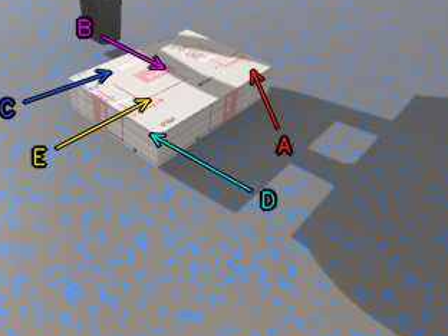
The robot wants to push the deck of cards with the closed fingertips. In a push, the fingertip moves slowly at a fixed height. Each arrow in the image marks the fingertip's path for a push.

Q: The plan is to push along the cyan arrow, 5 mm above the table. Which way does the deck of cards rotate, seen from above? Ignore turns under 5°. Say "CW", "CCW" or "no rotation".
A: CW
